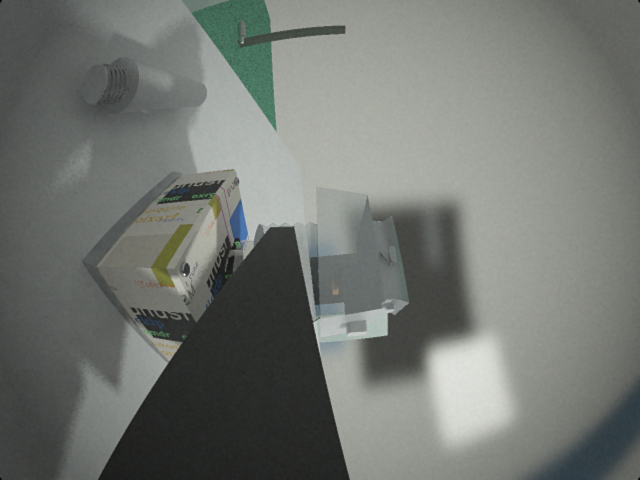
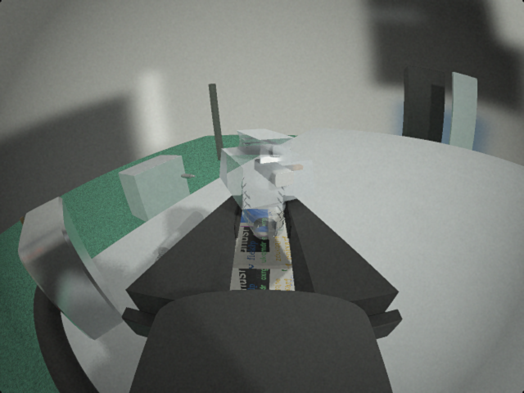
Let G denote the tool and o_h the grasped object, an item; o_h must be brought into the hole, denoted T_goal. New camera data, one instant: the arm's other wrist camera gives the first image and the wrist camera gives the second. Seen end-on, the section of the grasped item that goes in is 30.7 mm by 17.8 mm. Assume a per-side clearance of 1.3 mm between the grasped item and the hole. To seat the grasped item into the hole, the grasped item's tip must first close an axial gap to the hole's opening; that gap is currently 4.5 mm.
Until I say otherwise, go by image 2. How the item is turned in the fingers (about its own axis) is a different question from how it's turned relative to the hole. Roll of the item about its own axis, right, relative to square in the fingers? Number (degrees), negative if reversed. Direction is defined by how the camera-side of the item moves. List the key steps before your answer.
Across its tip, its midline runs from x=252, y=231 to x=271, y=226
Square in the fingers, that would run from x=251, y=228 to x=272, y=228
So it's rolled about 24° right
So: 24
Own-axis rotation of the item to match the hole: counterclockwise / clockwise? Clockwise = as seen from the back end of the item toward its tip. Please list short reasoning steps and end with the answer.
Across its tip, its midline runs from x=252, y=231 to x=271, y=226
Matched to the hole, that would run from x=251, y=228 to x=272, y=228
So it's rolled about 24° counterclockwise
So: clockwise
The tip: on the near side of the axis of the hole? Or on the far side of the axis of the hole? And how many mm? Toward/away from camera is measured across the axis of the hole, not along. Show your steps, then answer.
Image 2: tip at x=262, y=228, hole at x=265, y=227
Image 1: tip at x=239, y=270, hole at x=235, y=264
Let g be the gap along the axis, d the offset away from image 2's camera, and s the offset to the right in image 2
s ≈ -2.6 mm
In image 2 it looks -0.8 mm out along the axis: 0.82 g + 0.58 d + 0.01 s = -0.8
In image 1 it looks 3.1 mm across the axis (down is positive): -0.66 d + 0.76 s = 3.1
Solving: g = 4.5 mm, d = -7.7 mm
So: near side, 7.7 mm
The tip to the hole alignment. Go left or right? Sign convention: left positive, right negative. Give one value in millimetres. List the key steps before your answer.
Tip at x=262, y=228, hole at x=265, y=227
Gap along the axis ≈ 4.5 mm
Pushed straight in, it lands at x=262, y=233
Its miss has a component of 3.1 px left
Scale that way ≈ 1.19 px/mm
Offset = 3.1 / 1.19 = 2.6 mm
So: -2.6
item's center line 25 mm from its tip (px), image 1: x=289, y=269
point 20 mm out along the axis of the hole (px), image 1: x=272, y=263
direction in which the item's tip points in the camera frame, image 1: [-1.00, 0.03, -0.02]
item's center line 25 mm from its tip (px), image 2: x=262, y=201
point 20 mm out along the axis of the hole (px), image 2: x=265, y=207
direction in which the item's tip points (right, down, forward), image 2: [0.00, 0.90, 0.44]
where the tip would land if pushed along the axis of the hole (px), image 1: x=230, y=270
